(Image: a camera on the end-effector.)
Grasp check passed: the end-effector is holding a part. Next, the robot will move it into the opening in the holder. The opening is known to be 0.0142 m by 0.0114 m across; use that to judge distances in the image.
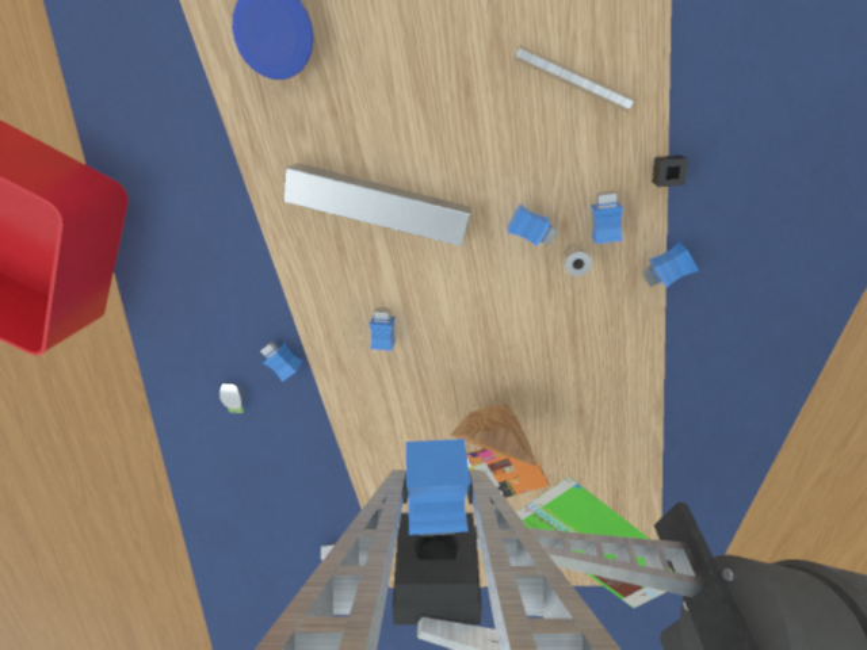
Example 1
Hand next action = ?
Twist the part 4 deg clockwise, as seen from its tail end. Then push it straight in.
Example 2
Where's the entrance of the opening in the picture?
(436, 546)
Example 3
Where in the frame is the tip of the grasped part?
(436, 524)
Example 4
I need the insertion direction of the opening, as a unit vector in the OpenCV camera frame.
[0.01, 0.82, 0.57]
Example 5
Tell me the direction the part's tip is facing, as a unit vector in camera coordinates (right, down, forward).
[0.01, 0.82, 0.57]
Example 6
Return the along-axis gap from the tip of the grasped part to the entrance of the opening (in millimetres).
11.4 mm
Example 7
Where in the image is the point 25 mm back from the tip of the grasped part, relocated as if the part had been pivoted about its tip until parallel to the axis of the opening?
(436, 473)
